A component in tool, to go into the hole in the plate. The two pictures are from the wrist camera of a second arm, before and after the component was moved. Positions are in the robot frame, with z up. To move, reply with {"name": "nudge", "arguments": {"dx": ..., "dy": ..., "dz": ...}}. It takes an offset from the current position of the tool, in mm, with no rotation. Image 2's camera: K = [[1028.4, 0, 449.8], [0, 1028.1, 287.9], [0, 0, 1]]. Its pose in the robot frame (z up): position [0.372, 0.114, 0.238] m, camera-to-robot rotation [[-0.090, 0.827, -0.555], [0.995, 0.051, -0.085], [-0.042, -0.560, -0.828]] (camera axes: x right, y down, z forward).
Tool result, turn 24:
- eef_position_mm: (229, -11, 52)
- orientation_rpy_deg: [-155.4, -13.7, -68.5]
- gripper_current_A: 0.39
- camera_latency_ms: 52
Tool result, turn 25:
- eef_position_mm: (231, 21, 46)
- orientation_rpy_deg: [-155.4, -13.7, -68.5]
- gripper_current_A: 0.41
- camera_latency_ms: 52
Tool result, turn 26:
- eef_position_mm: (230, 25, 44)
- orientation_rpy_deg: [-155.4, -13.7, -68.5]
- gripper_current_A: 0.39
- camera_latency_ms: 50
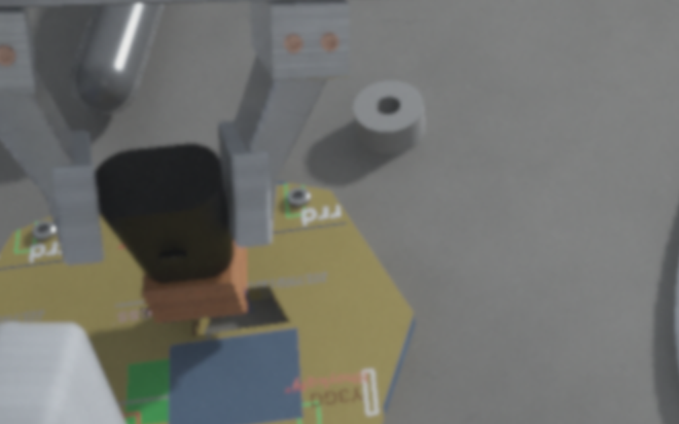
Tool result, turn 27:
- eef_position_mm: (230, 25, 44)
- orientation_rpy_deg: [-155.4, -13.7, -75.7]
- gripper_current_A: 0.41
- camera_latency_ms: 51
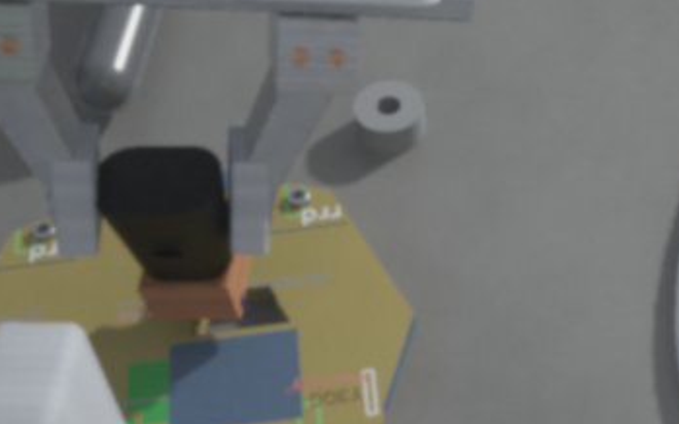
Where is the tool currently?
(230, 25, 44)
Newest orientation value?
[-155.4, -13.7, -75.7]
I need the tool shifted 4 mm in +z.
{"name": "nudge", "arguments": {"dx": 0, "dy": 0, "dz": 4}}
